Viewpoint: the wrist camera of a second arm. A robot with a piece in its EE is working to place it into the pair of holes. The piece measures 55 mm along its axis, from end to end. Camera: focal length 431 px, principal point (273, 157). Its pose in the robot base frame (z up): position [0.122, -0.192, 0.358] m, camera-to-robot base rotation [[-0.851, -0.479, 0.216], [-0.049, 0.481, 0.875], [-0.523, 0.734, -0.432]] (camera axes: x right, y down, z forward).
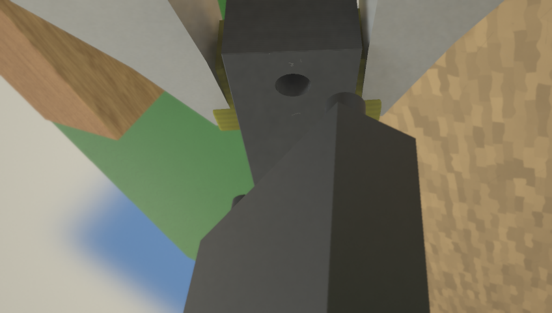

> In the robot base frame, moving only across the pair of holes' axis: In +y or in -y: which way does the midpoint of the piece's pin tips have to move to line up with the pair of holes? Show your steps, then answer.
Move right ≈ 1.8 mm, along [-0.86, -0.09, -0.51]
Move away from the camera ≈ 16.2 mm, along [-0.08, 1.00, -0.05]
y: 1.8 × -0.09 + 16.2 × 1.0 = 16.0 mm
Answer: +y
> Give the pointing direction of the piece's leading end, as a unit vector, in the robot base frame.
[0.41, 0.11, -0.91]
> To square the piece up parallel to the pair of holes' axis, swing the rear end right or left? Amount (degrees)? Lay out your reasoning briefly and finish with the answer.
Leading end at (287, 160)
20 mm back along its center line: (275, 251)
If it were straight, that would be at (287, 256)
The difference has a component of 11.6 px left
At about 5.51 px/mm, that's 11.6 / 5.51 = 2.1 mm
Its rear end leans asin(2.1 / 20) = 6° that way, so its leading end points right
Answer: 6 deg right
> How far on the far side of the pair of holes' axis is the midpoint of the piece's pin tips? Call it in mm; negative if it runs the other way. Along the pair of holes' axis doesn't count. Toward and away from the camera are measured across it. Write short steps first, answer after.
Leading end at (287, 160), pair of holes at (295, 136)
Gap along the axis ≈ 15.8 mm
Pushed straight in, it lands at (287, 98)
Its miss has a component of 38.0 px towards the camera
Scale that way ≈ 2.34 px/mm
Offset = 38.0 / 2.34 = 16.2 mm
Answer: -16.2
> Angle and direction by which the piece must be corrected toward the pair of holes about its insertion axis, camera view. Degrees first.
30° counterclockwise
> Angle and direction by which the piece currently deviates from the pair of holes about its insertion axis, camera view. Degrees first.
30° clockwise
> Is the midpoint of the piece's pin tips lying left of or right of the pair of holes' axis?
left
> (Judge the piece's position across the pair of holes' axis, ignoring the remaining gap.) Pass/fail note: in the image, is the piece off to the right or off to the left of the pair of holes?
Off to the left
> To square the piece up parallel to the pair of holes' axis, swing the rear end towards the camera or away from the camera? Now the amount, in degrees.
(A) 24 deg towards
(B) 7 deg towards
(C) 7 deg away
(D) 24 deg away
C
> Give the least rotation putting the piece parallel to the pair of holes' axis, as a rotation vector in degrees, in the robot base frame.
[-5, -7, -3]
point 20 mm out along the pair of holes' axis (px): (296, 209)
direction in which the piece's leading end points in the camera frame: [0.12, -0.81, 0.57]
